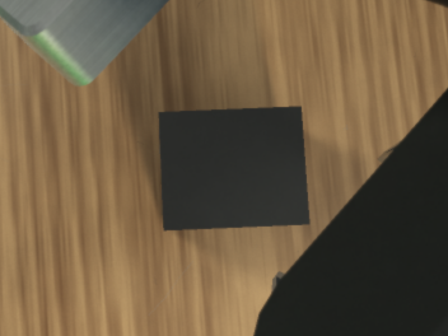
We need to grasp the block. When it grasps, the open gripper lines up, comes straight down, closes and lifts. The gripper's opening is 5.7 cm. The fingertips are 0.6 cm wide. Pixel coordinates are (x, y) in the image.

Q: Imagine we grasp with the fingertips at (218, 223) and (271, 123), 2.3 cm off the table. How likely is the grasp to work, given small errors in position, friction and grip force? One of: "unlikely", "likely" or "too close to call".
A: unlikely
